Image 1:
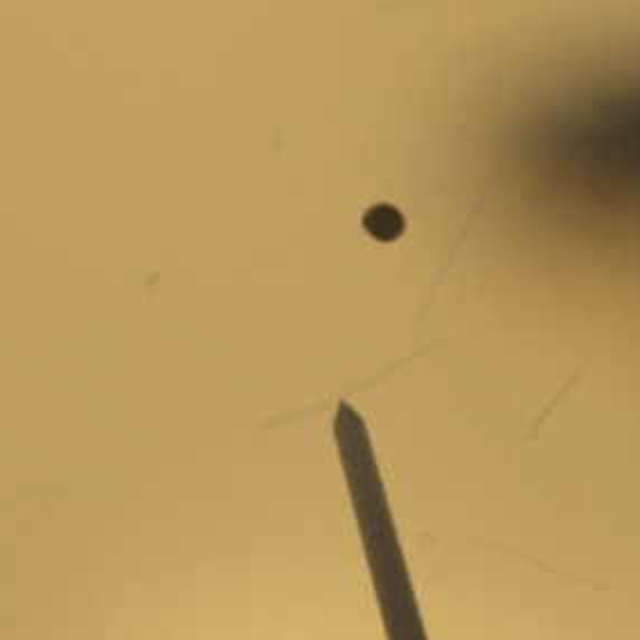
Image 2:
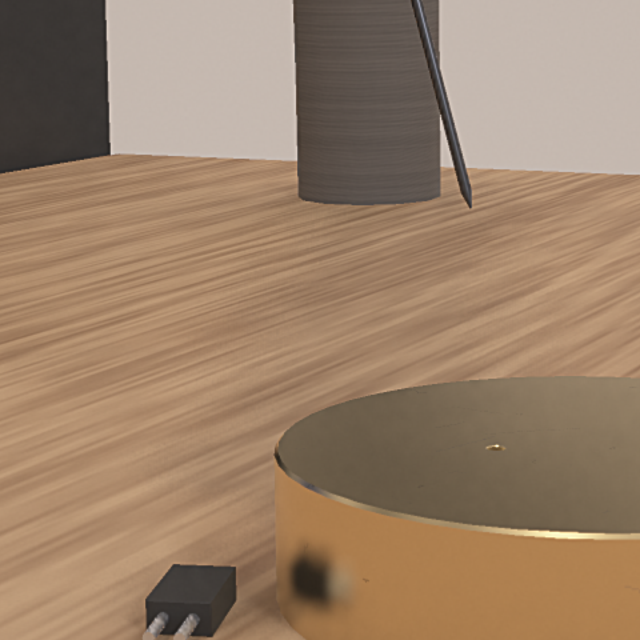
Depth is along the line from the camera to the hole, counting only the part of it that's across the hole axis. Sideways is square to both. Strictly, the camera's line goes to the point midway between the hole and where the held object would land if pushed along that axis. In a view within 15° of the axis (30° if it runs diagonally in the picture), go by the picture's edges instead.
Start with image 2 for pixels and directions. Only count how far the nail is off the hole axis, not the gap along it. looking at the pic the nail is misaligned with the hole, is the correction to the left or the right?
to the right

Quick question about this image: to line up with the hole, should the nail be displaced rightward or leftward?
It should be displaced rightward.

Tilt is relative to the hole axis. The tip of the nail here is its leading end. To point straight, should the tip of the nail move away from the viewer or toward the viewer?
away

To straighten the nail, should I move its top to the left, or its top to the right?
Top to the right

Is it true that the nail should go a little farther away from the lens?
No
